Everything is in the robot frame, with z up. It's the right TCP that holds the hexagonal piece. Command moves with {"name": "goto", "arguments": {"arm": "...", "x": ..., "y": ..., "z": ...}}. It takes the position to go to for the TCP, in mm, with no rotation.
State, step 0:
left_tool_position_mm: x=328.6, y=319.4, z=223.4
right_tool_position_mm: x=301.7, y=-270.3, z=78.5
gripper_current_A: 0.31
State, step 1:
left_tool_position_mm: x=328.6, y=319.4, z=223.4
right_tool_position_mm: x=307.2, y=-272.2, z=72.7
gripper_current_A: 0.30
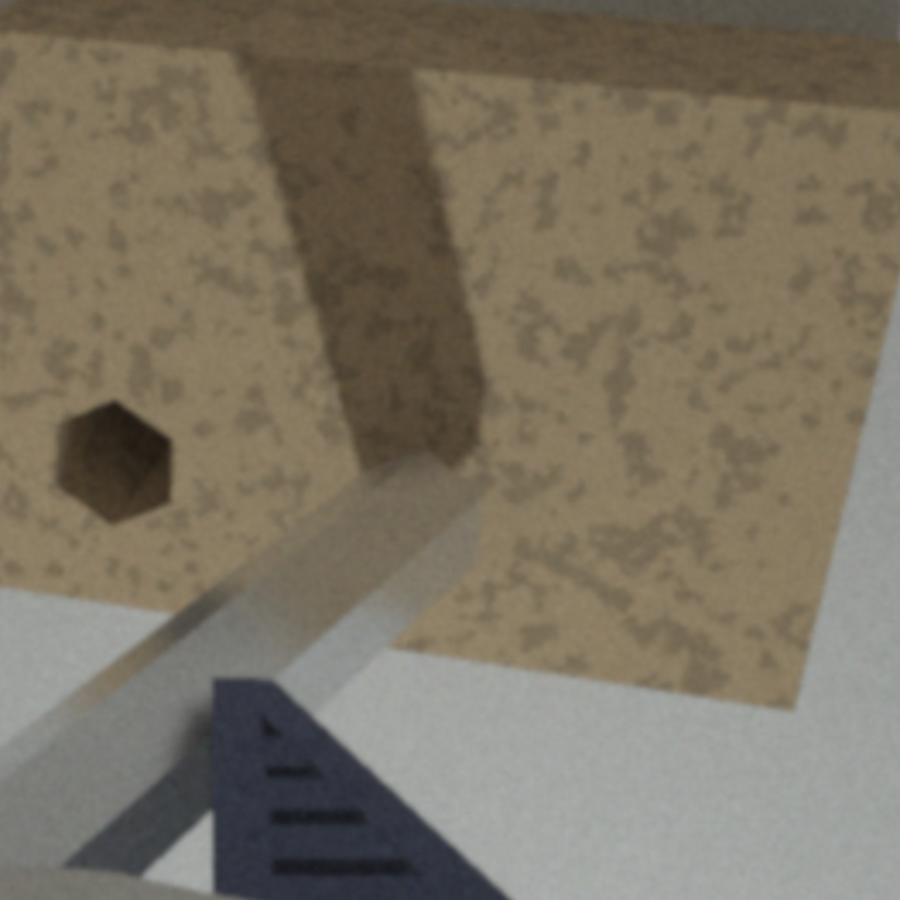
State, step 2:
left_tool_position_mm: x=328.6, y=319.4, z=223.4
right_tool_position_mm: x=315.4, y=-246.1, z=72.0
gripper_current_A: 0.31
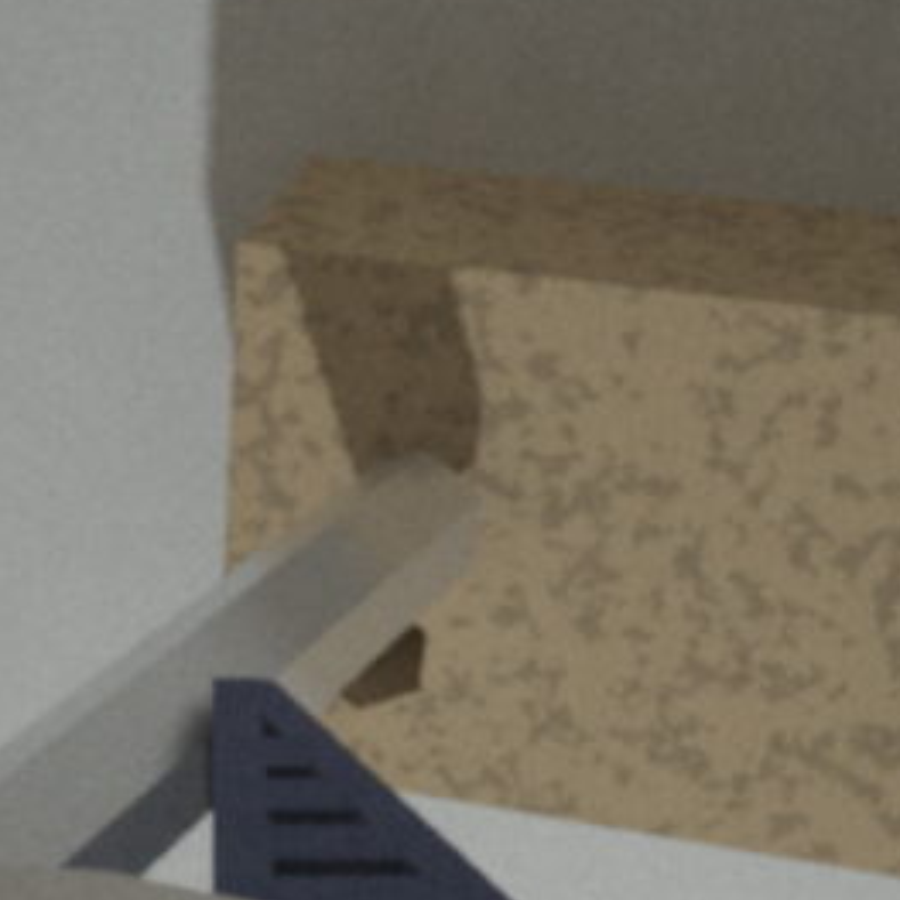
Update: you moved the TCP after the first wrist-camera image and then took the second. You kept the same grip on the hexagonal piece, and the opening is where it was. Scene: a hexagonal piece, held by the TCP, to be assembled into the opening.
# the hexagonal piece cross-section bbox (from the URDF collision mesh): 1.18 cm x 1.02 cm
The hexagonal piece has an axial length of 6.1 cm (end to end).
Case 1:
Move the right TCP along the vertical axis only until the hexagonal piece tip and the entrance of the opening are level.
{"name": "goto", "arguments": {"arm": "right", "x": 315.4, "y": -246.1, "z": 69.2}}
